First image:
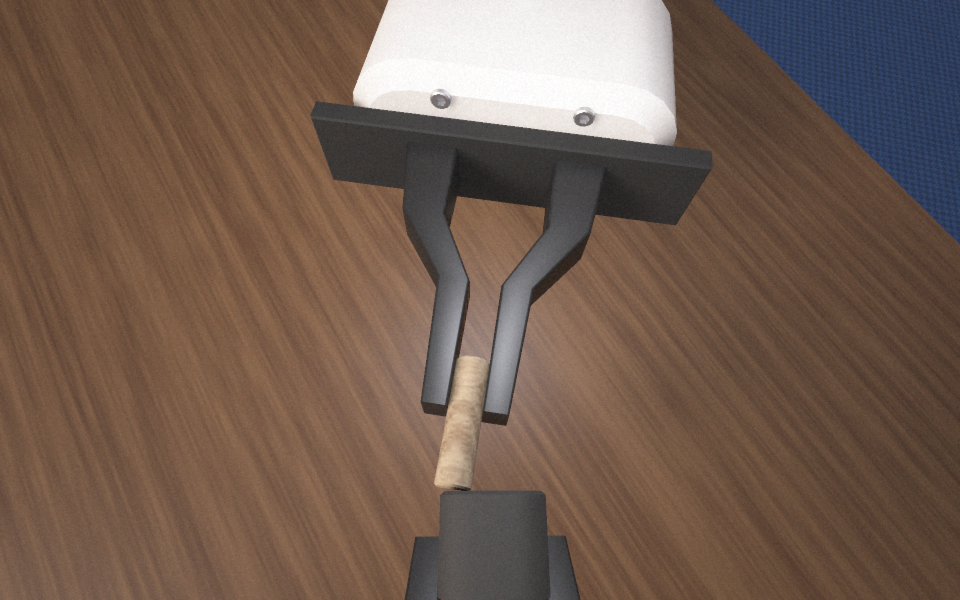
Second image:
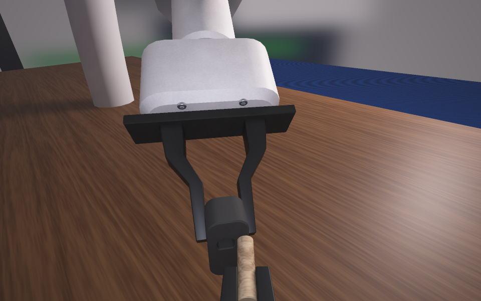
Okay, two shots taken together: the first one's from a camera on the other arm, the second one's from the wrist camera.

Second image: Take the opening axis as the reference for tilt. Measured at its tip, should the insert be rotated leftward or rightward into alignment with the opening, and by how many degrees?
Leftward, 9°

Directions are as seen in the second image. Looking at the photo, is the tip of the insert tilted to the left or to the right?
To the right.

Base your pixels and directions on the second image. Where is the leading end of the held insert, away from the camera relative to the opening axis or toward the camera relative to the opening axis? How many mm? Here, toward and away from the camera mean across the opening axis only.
toward, 1.3 mm

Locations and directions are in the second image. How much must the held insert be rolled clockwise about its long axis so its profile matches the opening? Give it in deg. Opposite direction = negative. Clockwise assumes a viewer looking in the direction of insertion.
-8

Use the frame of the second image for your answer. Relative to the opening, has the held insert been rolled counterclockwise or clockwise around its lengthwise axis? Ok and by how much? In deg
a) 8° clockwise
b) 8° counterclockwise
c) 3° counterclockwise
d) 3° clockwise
a

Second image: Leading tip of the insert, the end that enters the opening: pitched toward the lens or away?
Toward the lens

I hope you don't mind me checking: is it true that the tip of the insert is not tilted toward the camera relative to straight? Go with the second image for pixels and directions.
No
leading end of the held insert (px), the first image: (452, 488)
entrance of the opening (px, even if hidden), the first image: (497, 492)
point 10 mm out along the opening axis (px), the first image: (496, 438)
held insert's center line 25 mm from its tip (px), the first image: (472, 363)
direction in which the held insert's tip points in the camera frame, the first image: [-0.15, 0.88, -0.46]
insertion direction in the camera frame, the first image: [0.00, 0.92, -0.39]
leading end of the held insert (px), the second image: (245, 239)
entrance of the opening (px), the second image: (226, 244)
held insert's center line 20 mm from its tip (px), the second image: (246, 286)
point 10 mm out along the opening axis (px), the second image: (228, 265)
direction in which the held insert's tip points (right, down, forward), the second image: [-0.02, -0.57, 0.82]
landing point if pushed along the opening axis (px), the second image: (244, 238)
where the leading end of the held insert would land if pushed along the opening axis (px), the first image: (452, 492)
